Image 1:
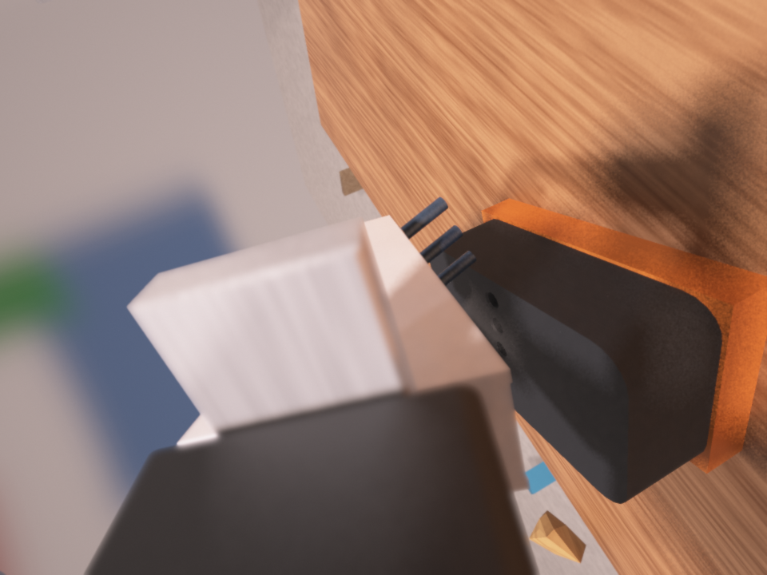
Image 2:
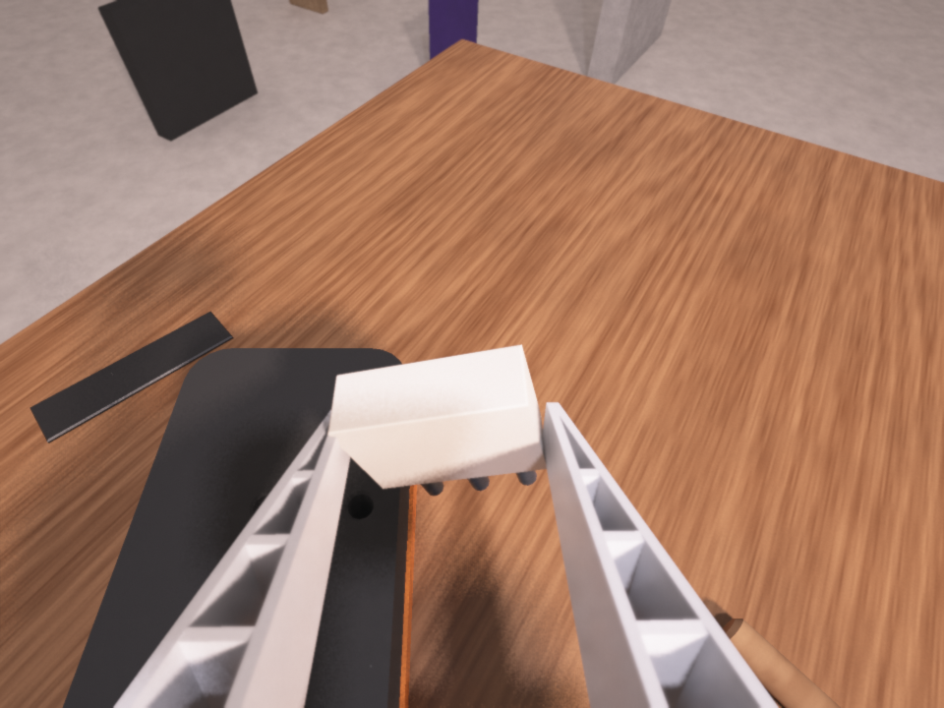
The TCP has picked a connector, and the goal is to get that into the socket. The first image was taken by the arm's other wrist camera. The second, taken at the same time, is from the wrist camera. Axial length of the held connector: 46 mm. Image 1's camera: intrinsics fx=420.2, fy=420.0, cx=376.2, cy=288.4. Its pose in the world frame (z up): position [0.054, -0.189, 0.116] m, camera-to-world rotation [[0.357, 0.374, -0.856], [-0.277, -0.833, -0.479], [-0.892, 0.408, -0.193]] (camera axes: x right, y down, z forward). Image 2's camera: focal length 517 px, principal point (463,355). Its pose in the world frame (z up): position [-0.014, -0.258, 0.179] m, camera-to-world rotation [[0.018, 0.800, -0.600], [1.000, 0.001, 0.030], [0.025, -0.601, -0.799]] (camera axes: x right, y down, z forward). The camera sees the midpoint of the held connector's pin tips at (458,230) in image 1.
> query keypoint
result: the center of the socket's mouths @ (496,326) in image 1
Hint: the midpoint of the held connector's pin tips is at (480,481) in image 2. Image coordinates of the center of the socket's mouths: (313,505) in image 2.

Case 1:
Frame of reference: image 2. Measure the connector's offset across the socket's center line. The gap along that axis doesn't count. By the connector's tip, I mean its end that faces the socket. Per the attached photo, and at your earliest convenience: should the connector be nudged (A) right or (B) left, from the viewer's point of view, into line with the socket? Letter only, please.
B

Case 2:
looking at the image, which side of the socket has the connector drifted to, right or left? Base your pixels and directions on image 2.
right

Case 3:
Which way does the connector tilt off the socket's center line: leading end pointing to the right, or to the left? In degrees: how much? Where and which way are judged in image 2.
16° right

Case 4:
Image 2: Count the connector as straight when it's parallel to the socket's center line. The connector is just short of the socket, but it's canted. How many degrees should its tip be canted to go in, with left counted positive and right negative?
+16°

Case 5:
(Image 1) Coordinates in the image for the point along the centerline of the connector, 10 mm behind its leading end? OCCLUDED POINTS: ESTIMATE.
(436,248)

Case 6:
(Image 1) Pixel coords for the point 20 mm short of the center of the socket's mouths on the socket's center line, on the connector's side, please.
(452,348)

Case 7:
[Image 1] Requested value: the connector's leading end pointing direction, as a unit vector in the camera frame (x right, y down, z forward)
[0.78, -0.63, 0.07]

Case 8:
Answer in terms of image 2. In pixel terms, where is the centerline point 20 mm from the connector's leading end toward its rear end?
(460,448)

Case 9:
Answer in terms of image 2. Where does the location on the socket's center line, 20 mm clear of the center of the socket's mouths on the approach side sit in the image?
(294,473)

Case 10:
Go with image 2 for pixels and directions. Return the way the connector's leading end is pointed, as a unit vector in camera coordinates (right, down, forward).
[0.25, 0.56, 0.79]

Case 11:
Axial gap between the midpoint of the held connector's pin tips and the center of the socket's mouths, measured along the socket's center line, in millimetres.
5.8 mm

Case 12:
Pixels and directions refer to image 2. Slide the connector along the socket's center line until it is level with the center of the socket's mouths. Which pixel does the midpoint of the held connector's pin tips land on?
(479,490)

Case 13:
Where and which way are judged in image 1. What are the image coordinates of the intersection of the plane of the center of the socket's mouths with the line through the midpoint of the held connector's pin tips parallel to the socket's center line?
(472,224)

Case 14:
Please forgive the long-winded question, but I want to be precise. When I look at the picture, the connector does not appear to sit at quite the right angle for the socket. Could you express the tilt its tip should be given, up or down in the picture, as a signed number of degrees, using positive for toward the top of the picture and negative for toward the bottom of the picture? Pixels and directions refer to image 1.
-14°

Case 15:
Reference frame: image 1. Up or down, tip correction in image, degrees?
Down 14°

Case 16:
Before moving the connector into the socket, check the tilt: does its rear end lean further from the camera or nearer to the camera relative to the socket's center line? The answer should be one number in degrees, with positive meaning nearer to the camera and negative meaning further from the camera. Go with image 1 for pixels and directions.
-8

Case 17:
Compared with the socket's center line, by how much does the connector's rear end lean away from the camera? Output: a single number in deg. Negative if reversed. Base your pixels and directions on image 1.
8
